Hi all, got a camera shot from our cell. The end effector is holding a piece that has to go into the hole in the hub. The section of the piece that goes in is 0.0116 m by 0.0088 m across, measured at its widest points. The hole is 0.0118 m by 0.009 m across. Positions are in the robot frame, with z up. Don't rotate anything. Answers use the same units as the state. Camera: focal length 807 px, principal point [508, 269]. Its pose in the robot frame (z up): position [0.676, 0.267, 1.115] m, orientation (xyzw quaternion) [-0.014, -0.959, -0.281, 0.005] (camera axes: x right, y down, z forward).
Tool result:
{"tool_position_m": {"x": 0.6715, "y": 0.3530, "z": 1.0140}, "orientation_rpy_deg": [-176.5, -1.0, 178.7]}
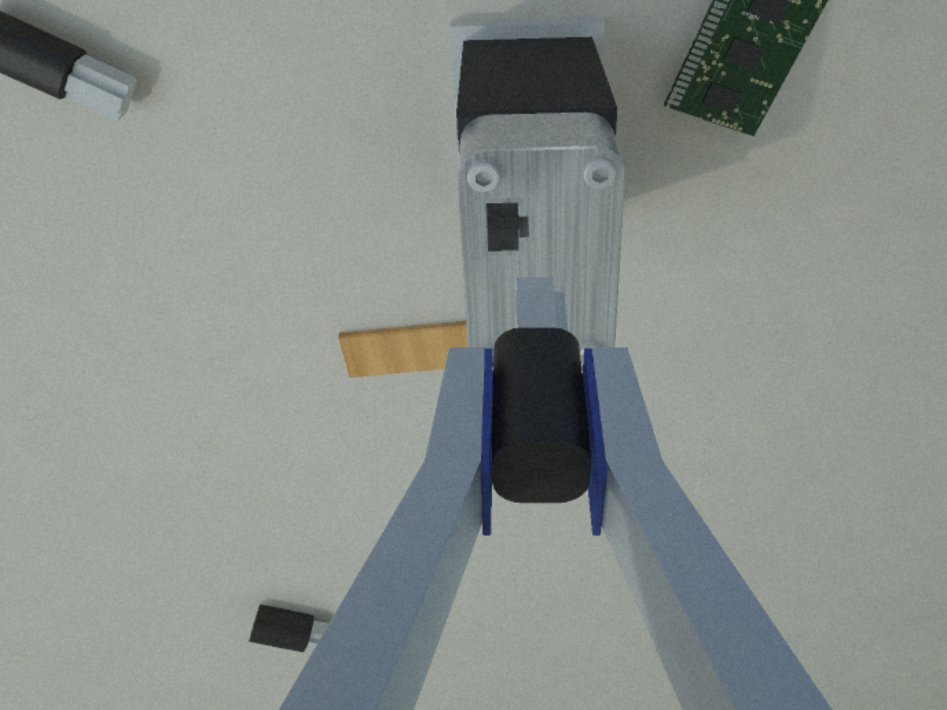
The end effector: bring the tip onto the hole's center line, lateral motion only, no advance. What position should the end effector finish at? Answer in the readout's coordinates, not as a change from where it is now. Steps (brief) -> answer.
Now at {"x": 0.6715, "y": 0.3530, "z": 1.0140}
Move by {"x": 0.0055, "y": -0.0002, "z": 0.0000}
x: 0.6715 + 0.0055 = 0.6770
y: 0.3530 - 0.0002 = 0.3528
z: 1.0140 + 0.0000 = 1.0140
So: {"x": 0.6770, "y": 0.3528, "z": 1.0140}
